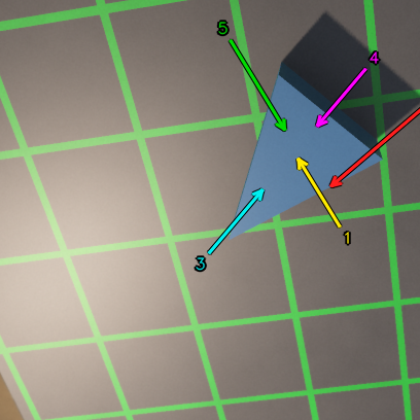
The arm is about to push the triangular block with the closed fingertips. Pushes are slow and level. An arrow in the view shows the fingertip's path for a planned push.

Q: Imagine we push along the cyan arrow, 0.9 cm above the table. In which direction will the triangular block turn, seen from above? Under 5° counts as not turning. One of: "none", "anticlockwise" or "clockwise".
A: none
